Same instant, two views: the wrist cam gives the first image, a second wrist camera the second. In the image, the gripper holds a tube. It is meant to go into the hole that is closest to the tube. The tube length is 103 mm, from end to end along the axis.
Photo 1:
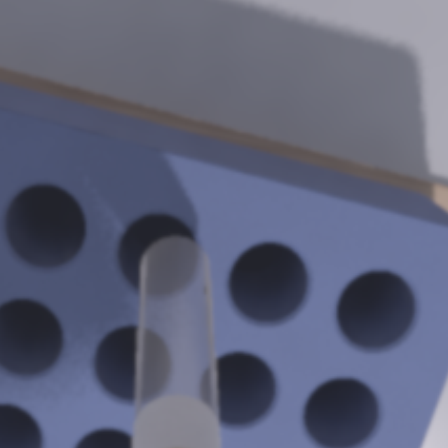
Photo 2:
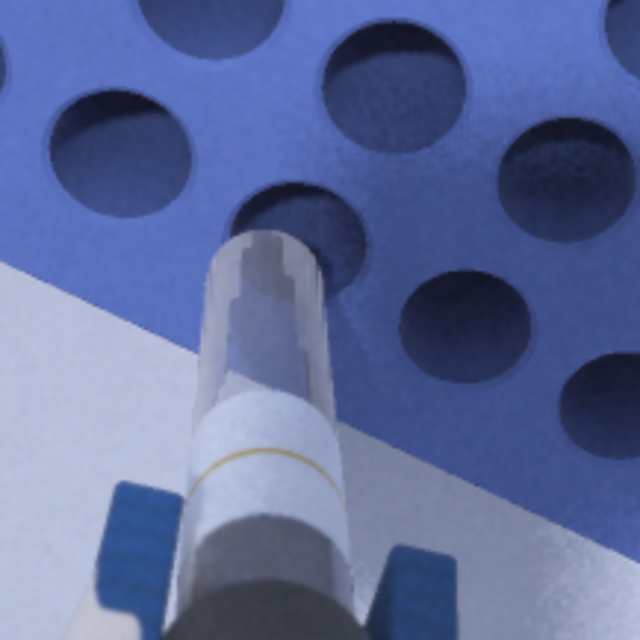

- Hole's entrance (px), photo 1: [158, 255]

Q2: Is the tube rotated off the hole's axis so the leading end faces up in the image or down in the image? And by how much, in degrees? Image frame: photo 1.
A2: Up, 15°

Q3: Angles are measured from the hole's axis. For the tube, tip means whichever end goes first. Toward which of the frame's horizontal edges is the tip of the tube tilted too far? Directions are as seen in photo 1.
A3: Toward the top edge

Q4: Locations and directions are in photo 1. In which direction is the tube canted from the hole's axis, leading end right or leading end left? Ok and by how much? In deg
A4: 0°
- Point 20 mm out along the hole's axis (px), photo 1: [157, 279]
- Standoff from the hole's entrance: 9.3 mm

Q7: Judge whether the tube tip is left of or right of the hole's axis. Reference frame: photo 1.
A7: Right

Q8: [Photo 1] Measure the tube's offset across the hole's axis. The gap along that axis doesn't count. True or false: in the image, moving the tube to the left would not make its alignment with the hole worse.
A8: True
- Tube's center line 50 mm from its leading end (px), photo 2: [264, 456]
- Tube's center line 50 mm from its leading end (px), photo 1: [176, 427]
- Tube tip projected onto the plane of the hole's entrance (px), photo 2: [269, 240]
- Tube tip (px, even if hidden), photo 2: [264, 283]
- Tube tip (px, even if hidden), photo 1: [175, 266]
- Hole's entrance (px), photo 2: [297, 247]
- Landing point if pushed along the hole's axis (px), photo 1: [175, 256]
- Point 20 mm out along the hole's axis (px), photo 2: [287, 345]
